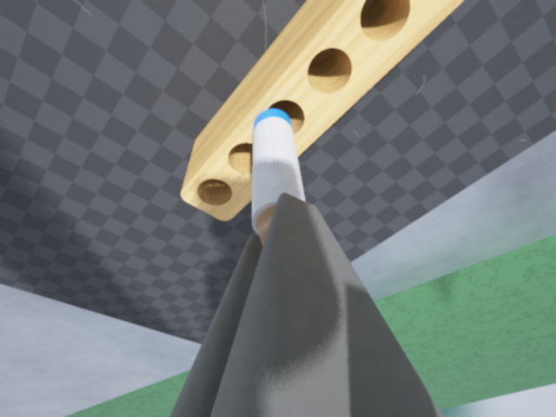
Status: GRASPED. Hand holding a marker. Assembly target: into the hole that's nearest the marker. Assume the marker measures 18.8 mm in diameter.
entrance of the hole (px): [284, 119]
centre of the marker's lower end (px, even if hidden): [272, 126]
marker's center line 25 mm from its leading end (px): [274, 152]
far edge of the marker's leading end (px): [274, 140]
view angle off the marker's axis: 26.9°
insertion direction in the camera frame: [-0.06, -0.67, 0.74]
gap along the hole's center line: 0.2 mm
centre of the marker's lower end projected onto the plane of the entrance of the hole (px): [272, 125]

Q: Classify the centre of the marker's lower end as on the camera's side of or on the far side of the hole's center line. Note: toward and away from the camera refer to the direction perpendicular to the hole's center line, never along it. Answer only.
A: far side

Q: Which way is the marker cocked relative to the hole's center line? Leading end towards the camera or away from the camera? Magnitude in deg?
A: 0.5° away

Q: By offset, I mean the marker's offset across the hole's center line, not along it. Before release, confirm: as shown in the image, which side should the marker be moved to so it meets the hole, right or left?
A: Right
